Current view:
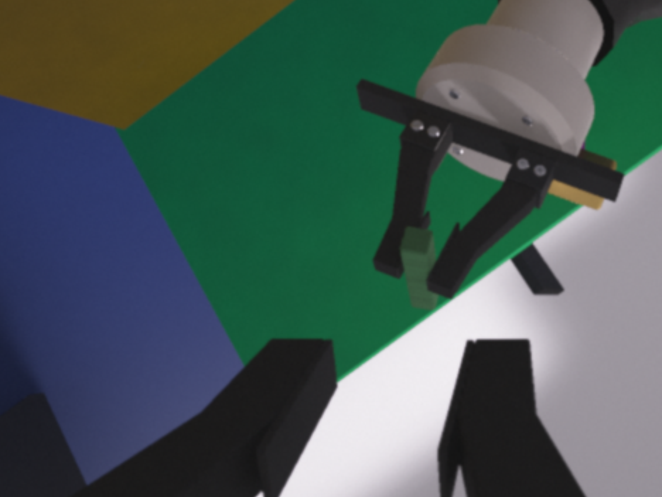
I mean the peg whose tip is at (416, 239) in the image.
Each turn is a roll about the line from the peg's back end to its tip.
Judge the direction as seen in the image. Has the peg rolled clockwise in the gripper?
No

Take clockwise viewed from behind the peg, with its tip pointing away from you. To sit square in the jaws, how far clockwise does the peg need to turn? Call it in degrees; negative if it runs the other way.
-13

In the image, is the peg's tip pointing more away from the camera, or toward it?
Toward

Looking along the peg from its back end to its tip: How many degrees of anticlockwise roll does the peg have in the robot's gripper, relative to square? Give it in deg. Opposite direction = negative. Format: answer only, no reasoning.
-13
